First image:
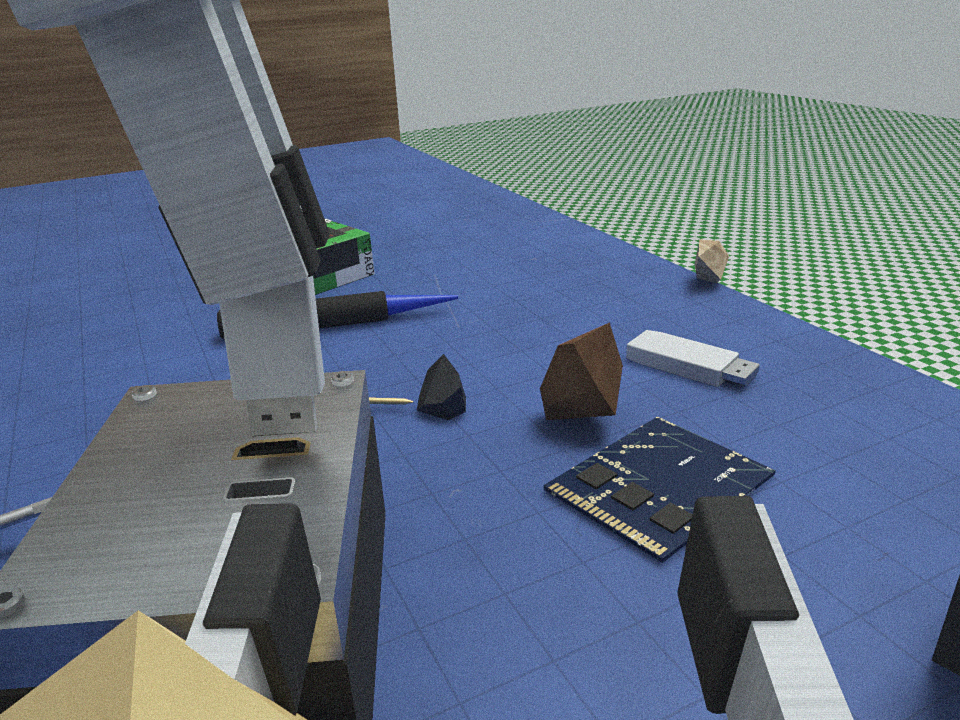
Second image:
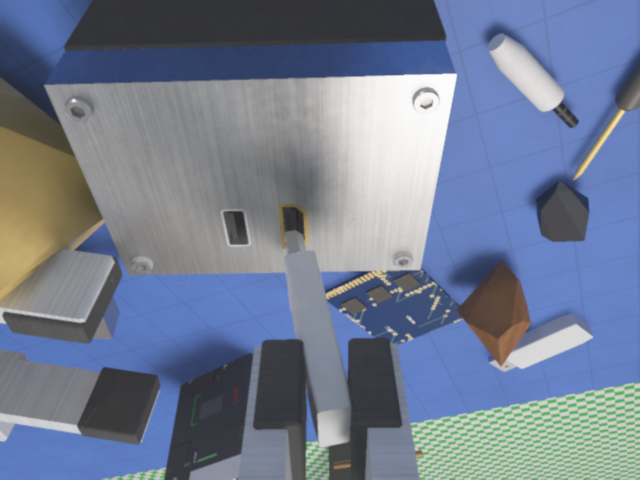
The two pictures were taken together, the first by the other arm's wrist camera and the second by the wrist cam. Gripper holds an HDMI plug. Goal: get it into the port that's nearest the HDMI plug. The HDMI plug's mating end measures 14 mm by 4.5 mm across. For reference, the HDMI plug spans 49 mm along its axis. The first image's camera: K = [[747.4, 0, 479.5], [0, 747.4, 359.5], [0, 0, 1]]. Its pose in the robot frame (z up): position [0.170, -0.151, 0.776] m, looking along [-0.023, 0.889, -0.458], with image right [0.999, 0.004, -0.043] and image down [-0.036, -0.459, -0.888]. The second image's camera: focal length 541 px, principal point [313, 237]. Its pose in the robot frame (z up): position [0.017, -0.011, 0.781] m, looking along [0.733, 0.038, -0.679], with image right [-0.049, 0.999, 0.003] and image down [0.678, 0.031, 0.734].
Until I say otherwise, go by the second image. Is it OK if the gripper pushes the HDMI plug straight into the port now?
No. Tilt the HDMI plug's back end 11° left, pivoting on its tip. Shift the HDMI plug 4 mm to the near side. Then guide it straight in.

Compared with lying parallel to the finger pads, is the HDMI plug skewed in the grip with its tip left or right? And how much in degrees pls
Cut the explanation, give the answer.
Left, 11°
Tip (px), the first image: [285, 430]
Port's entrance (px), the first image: [272, 448]
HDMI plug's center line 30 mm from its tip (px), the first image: [268, 298]
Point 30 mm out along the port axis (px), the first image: [247, 326]
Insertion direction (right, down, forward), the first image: [0.04, 0.89, 0.46]
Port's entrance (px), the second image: [294, 227]
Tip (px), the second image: [294, 248]
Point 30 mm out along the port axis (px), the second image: [291, 324]
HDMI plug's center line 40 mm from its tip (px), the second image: [326, 388]
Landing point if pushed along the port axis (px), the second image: [295, 236]
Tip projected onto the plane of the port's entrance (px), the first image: [288, 446]

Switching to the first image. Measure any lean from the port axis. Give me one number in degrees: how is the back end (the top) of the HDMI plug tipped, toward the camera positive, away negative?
-10°

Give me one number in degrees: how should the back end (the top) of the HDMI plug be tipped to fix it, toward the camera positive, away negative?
+10°
